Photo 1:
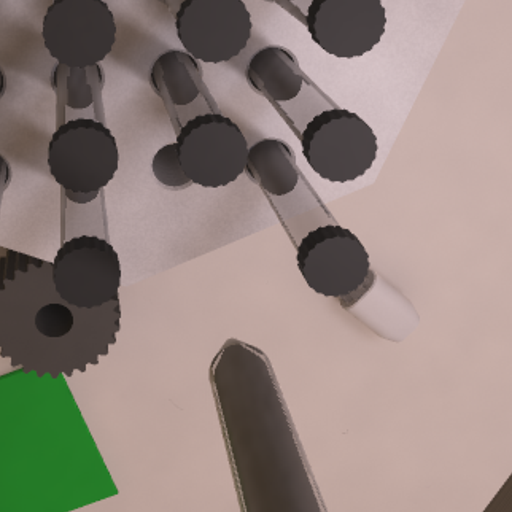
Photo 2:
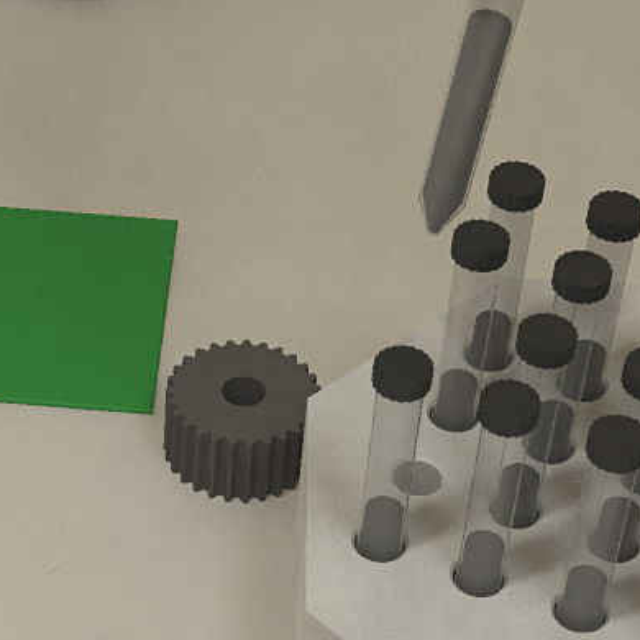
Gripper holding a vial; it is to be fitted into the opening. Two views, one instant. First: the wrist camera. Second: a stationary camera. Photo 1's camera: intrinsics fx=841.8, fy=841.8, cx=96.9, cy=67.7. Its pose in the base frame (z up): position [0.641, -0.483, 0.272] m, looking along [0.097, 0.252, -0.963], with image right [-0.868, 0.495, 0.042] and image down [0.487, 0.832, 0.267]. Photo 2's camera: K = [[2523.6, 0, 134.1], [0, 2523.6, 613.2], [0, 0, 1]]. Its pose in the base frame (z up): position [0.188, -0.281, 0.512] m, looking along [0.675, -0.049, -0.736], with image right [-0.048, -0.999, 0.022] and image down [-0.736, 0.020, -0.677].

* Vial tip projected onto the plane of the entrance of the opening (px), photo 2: [399, 470]
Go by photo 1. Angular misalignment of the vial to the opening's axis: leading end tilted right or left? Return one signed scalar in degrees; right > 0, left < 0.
+1
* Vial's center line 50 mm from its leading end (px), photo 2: [480, 59]
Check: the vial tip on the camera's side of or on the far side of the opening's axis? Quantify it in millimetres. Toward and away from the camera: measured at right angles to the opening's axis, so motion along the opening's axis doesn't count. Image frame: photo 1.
Far side, 5 mm
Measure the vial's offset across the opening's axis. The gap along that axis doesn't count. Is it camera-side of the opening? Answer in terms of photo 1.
No.
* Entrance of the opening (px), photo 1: [175, 166]
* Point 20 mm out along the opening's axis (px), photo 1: [185, 195]
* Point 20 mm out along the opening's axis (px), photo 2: [426, 420]
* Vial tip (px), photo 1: [231, 345]
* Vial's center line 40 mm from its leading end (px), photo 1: [273, 479]
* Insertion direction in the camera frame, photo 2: [-0.02, 0.68, 0.74]
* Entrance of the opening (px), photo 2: [417, 475]
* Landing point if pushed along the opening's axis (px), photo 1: [177, 182]
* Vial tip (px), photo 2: [432, 232]
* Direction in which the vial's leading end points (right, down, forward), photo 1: [0.00, -0.17, 0.98]
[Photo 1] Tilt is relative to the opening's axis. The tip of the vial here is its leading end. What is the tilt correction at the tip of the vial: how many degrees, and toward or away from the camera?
6° toward the camera
